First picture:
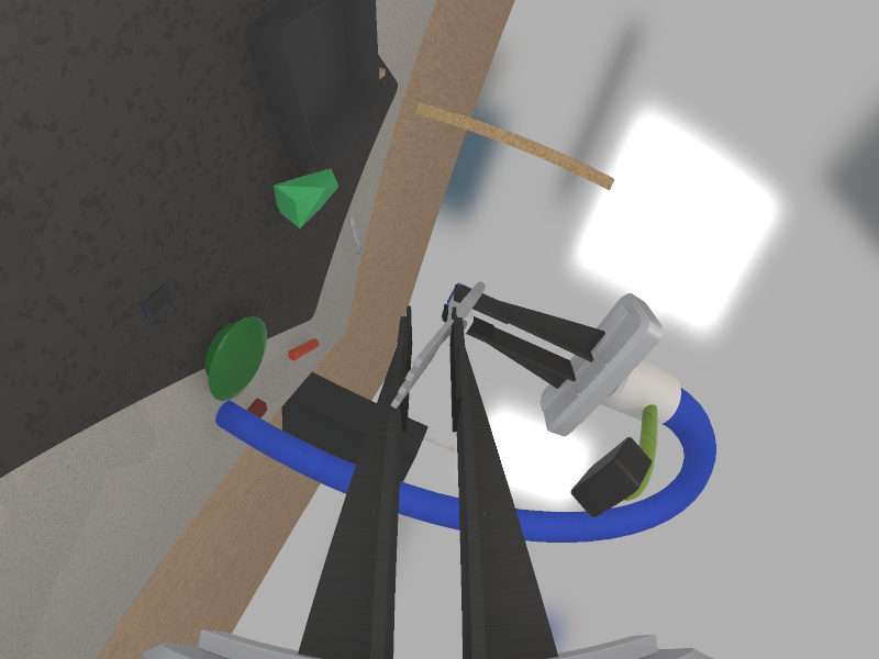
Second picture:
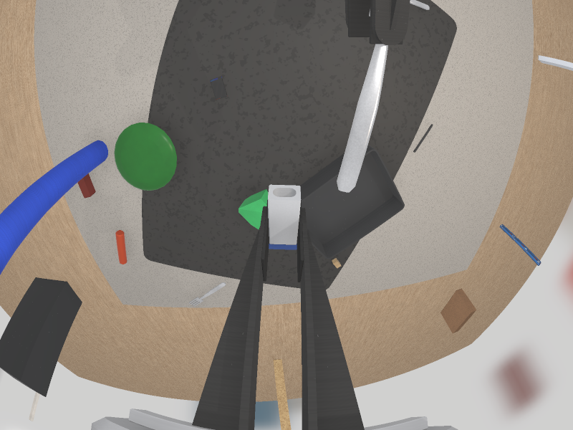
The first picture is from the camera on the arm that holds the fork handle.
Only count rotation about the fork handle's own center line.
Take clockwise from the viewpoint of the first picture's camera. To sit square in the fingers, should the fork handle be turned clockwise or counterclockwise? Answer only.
Counterclockwise
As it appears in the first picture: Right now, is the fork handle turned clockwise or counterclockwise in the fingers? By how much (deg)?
26° clockwise
